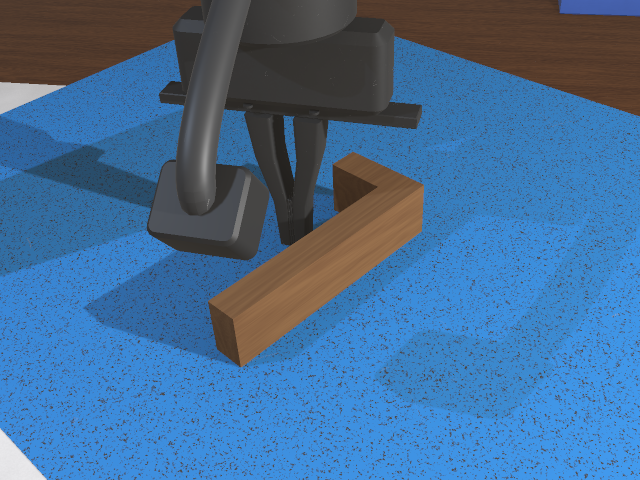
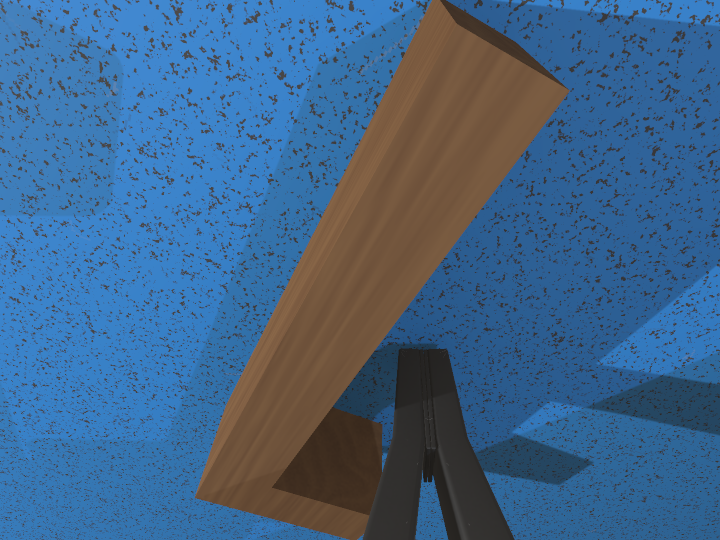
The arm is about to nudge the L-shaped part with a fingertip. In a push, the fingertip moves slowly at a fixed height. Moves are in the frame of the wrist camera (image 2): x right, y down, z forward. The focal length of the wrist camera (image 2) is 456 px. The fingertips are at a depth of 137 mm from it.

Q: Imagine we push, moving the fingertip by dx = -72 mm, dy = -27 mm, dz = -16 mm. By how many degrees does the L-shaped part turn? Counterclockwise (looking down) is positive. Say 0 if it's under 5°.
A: -30
